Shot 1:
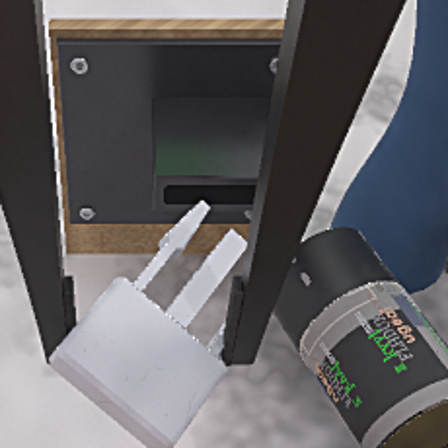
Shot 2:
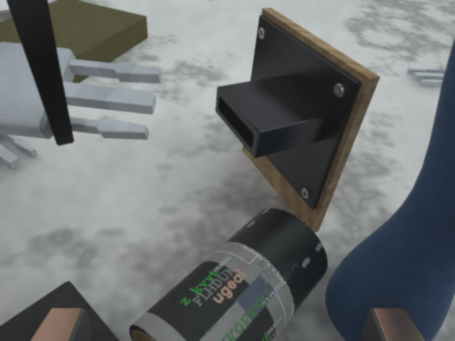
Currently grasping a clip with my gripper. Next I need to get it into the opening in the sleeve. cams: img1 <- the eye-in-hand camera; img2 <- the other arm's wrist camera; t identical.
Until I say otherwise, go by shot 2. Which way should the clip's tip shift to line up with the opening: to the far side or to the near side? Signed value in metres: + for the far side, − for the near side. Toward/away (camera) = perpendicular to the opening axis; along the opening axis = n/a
+0.0089
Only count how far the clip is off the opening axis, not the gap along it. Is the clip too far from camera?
No
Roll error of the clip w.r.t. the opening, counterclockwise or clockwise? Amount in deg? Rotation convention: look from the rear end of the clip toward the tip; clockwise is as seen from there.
25 degrees clockwise
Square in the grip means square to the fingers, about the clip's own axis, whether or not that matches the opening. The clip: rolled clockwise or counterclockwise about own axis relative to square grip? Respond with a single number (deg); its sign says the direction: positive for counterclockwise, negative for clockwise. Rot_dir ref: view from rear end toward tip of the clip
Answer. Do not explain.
-25
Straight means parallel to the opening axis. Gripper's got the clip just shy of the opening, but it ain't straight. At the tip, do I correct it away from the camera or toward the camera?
Away
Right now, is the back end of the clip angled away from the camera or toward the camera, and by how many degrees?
Away from the camera, 28 degrees
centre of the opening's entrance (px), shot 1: [216, 195]
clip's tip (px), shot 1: [236, 240]
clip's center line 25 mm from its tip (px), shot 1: [176, 317]
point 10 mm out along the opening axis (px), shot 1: [219, 223]
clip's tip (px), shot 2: [154, 103]
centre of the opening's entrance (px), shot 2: [234, 121]
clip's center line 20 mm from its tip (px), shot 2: [88, 96]
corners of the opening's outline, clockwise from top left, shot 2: [219, 95], [254, 134], [251, 149], [218, 109]
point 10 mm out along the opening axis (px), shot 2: [209, 126]
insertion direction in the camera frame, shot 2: [0.89, -0.25, 0.39]
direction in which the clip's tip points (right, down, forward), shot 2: [0.99, 0.12, -0.03]
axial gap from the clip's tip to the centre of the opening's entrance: 0.0294 m
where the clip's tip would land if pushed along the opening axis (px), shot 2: [240, 87]
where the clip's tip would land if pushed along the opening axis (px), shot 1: [227, 149]
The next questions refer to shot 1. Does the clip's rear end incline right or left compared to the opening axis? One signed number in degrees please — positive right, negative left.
-32
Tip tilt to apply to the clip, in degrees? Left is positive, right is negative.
+32°
